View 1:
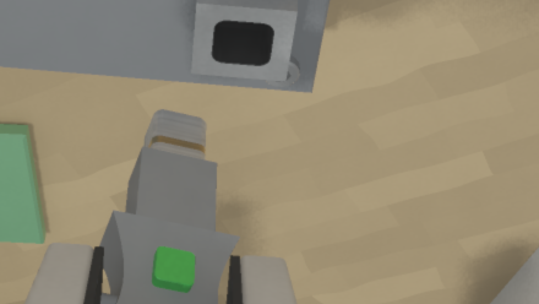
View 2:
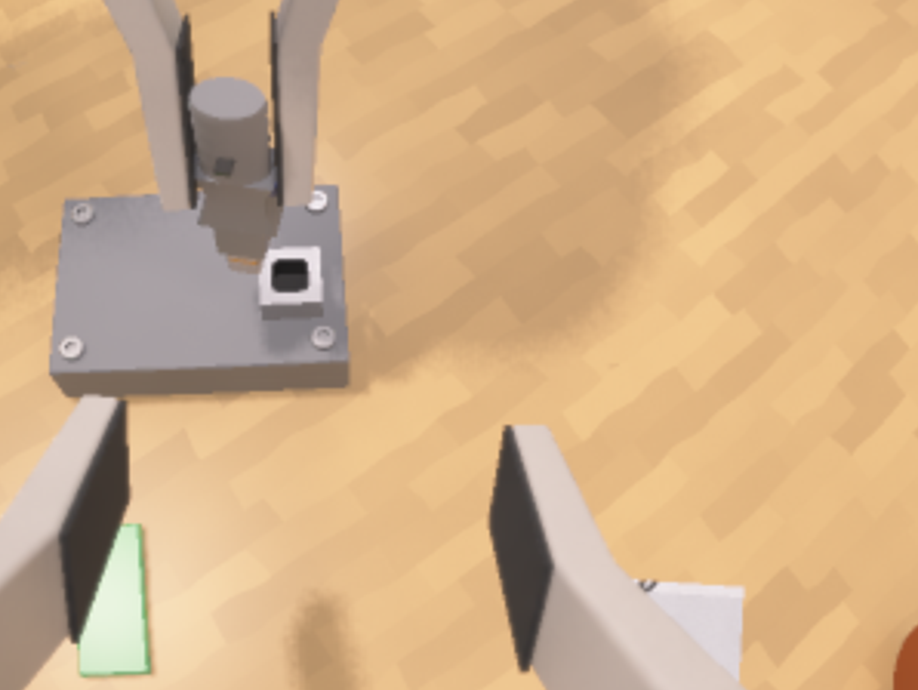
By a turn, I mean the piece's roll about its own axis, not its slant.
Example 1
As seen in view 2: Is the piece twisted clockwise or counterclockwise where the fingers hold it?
clockwise

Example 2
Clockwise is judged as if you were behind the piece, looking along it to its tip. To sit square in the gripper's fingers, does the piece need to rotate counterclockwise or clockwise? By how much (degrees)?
13° counterclockwise

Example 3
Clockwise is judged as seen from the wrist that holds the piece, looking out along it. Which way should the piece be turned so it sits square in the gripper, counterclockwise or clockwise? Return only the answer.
counterclockwise
